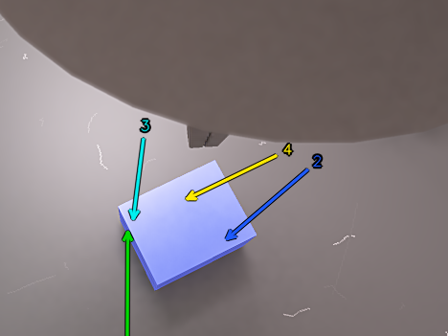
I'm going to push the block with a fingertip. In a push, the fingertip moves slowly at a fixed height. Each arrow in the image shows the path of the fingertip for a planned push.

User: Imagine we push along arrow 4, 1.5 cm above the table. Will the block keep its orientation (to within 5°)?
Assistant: No.
